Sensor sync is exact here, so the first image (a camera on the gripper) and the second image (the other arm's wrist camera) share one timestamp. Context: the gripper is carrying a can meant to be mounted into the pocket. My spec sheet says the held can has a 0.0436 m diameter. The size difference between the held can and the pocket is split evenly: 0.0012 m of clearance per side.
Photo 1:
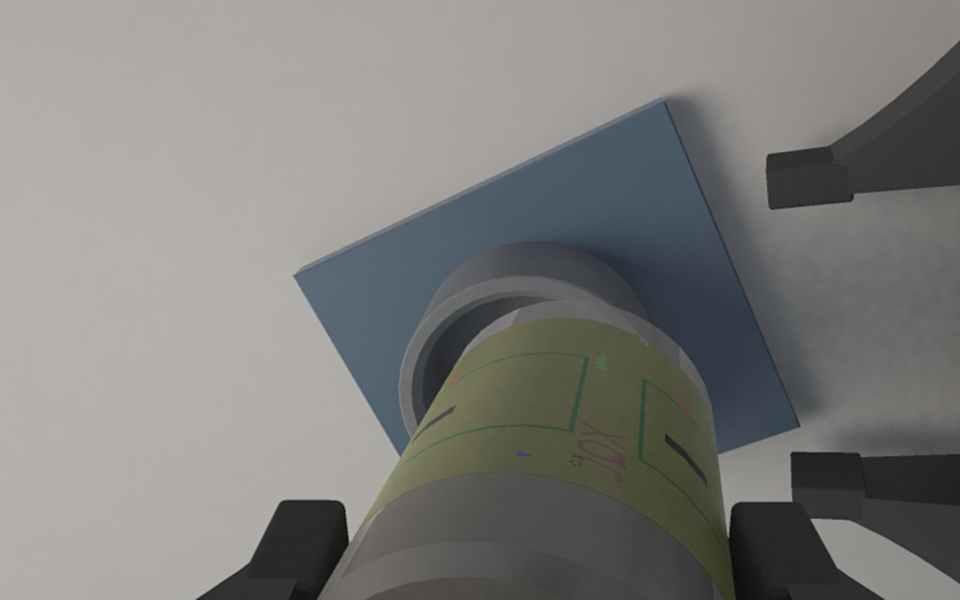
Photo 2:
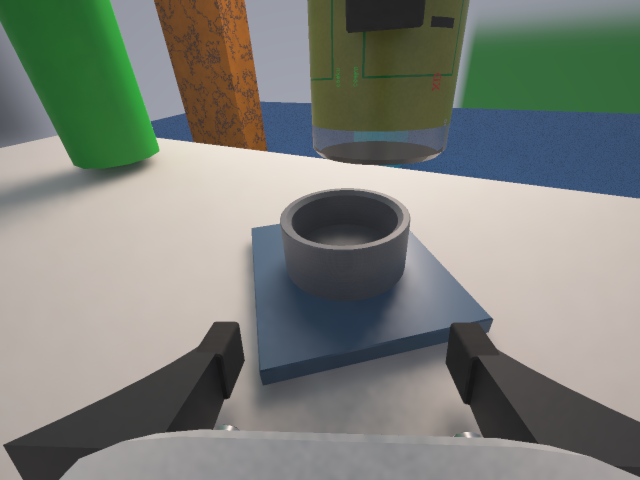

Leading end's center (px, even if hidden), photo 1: x=575, y=418
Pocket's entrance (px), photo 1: x=528, y=401
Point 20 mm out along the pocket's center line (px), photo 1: x=520, y=453
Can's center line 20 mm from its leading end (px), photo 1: x=561, y=487
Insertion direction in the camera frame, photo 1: [0.13, -0.34, 0.93]
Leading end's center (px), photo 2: x=377, y=151
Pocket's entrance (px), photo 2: x=343, y=213
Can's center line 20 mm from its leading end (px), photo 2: x=380, y=85
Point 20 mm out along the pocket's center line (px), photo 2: x=343, y=168
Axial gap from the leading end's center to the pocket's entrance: 30.2 mm
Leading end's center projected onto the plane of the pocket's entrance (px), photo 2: x=373, y=227
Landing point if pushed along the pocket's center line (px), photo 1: x=577, y=344
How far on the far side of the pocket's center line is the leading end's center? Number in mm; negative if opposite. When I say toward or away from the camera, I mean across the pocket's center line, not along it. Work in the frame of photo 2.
-11.5
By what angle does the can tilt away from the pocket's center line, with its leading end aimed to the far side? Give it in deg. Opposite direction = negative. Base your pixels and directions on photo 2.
-5
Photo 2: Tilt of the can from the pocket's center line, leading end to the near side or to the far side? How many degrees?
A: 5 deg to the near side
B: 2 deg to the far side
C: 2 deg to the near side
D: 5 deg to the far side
A
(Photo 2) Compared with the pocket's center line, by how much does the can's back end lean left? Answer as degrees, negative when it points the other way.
-1
